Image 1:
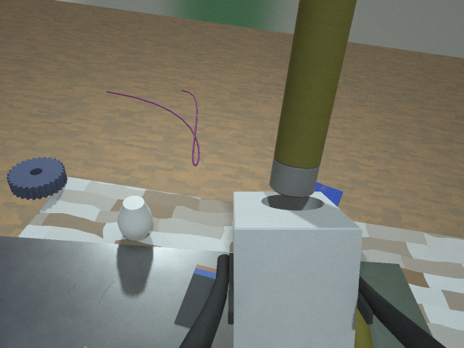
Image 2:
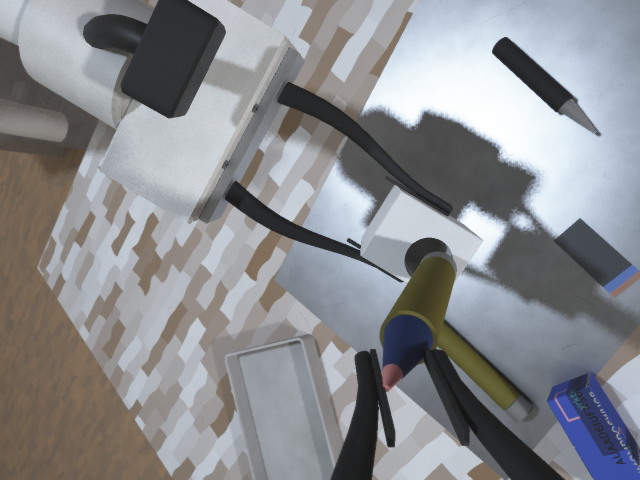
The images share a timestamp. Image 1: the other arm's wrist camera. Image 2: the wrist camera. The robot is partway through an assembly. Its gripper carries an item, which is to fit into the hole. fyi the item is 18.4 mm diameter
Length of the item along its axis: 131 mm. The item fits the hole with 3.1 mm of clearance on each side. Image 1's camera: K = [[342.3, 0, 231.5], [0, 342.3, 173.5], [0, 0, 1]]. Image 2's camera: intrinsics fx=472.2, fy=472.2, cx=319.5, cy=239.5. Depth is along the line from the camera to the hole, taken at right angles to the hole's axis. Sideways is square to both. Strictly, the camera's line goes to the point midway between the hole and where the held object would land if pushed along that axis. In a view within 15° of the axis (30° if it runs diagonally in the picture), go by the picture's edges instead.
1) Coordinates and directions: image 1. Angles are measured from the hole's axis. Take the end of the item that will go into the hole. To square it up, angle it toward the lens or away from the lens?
Toward the lens
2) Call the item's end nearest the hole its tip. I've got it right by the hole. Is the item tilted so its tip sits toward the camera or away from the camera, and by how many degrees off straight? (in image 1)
Tip away from the camera, 11°
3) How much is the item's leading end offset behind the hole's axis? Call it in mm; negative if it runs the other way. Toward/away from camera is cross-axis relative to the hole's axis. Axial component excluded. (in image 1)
5.4
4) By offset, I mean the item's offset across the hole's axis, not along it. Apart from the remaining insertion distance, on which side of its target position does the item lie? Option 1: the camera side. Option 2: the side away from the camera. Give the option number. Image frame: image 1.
2
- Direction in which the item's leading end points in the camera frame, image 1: [-0.11, 0.92, 0.39]
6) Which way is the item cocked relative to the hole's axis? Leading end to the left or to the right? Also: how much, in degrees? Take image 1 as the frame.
Left, 8°
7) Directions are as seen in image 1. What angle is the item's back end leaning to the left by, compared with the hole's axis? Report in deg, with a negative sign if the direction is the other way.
-8
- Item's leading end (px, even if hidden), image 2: (438, 268)
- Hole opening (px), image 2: (428, 260)
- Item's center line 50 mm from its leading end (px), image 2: (426, 296)
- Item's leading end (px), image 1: (291, 188)
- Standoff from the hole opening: 4.1 mm
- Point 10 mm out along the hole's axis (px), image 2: (431, 265)
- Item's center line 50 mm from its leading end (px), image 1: (315, 61)
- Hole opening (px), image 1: (292, 201)
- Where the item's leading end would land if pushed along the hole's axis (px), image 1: (290, 198)
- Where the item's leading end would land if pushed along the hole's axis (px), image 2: (437, 266)
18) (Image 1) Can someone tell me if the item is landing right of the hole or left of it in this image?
It's landing left of it.
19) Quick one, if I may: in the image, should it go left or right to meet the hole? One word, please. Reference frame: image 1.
right
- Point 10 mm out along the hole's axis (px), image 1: (293, 177)
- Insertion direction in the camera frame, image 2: [0.10, -0.20, 0.98]
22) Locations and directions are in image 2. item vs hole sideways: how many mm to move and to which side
2.4 mm, left
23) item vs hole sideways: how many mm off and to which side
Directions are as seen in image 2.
2.4 mm, right
